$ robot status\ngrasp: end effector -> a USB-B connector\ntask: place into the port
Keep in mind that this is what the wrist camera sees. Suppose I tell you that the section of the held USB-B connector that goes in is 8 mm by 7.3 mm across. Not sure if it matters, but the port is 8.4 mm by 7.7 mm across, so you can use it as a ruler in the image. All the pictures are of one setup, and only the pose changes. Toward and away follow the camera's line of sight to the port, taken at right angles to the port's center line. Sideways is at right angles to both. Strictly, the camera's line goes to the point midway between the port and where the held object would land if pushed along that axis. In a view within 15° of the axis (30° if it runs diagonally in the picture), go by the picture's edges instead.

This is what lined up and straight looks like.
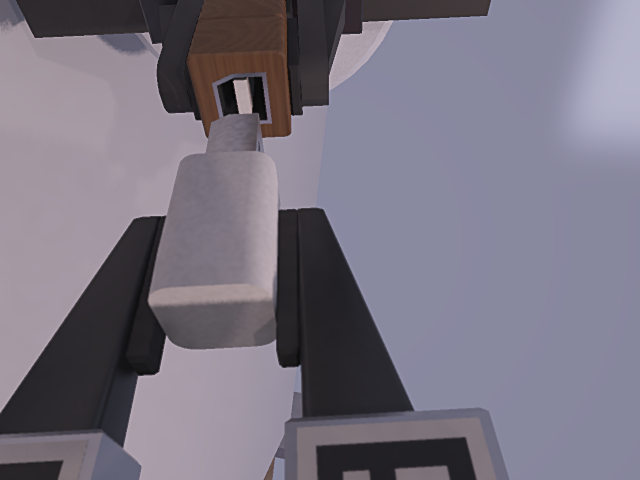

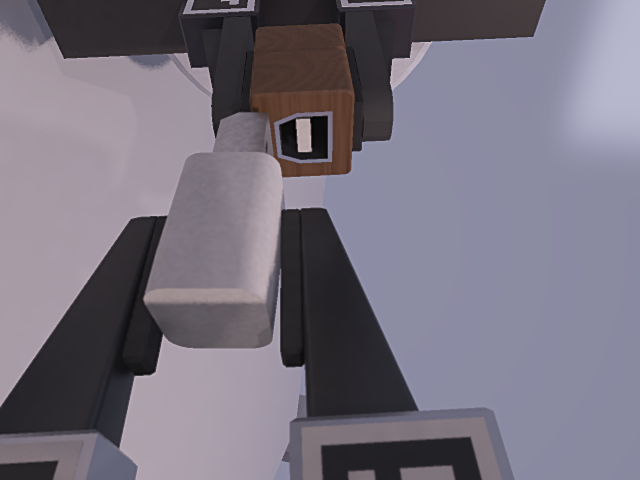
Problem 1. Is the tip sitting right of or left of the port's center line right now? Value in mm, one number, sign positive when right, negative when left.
-9

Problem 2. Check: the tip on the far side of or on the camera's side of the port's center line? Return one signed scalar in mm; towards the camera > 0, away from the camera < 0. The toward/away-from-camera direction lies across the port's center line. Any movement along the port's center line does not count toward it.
+1

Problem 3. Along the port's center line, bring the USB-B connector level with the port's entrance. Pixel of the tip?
(248, 130)

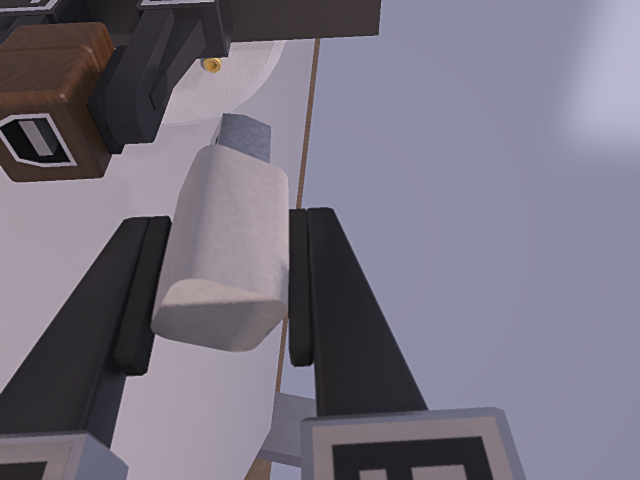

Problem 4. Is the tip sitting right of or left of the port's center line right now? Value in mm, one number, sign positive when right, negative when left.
+27

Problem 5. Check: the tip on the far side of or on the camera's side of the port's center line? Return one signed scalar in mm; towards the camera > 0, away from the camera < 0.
+16

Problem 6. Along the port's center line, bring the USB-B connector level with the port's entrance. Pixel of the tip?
(239, 134)

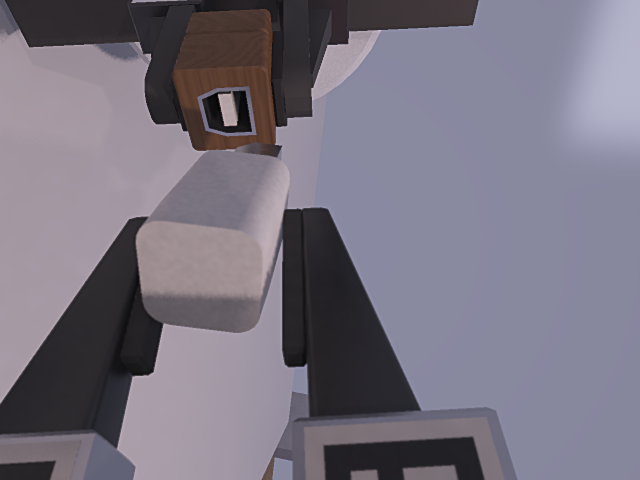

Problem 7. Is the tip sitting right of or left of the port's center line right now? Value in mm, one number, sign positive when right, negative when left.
+6

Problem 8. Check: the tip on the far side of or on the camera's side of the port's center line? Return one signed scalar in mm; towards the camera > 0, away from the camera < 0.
-2

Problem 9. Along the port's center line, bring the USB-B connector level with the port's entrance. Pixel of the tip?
(261, 125)

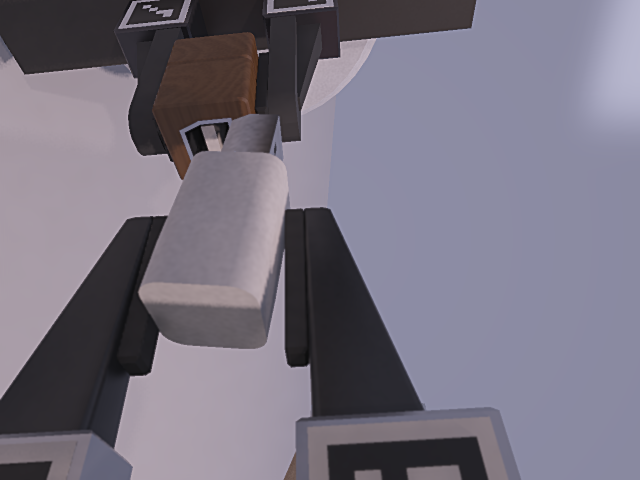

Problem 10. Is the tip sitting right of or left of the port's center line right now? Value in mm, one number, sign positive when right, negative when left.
+7

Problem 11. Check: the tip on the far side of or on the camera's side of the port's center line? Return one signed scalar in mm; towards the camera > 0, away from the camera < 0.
+7

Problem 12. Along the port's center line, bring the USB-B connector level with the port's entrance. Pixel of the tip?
(259, 115)

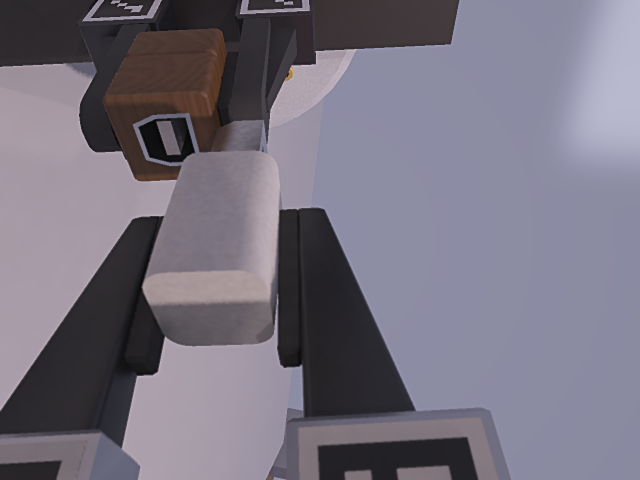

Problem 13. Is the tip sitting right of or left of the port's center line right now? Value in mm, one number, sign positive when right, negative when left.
+11

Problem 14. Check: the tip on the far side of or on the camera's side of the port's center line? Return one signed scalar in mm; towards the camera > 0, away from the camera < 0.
+4

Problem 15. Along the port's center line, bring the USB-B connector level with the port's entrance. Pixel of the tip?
(244, 137)
